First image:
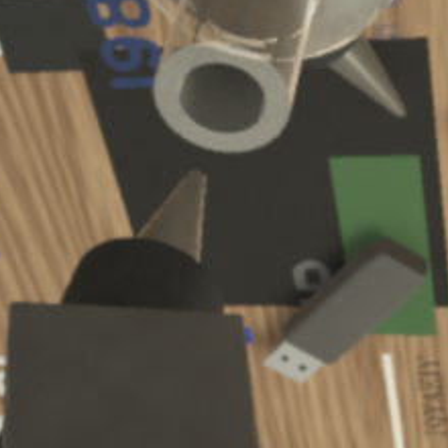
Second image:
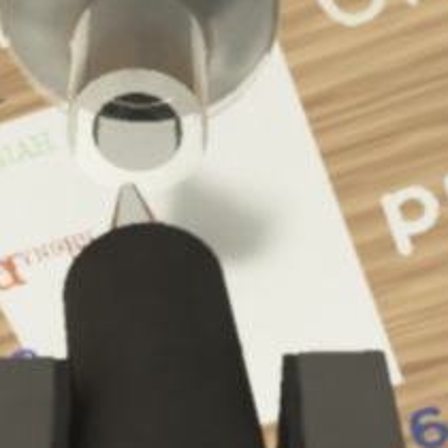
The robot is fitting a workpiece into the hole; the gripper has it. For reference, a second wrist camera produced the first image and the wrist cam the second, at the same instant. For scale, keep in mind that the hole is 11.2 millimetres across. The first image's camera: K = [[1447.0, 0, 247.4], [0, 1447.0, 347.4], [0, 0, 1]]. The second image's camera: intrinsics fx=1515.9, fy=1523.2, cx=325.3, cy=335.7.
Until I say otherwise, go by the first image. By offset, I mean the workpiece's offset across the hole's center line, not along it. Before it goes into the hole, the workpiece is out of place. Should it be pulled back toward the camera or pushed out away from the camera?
Pulled back
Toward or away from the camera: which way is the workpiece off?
Away from the camera
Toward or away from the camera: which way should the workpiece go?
Toward the camera
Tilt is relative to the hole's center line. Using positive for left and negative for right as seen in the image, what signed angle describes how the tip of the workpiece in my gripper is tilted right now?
-4°
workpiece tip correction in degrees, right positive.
-4
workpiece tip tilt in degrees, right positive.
4
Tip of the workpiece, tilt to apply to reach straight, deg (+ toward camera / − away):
5°
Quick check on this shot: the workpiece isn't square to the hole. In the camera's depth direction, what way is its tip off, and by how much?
Away from the camera, 5°
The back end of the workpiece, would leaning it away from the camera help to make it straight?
Yes
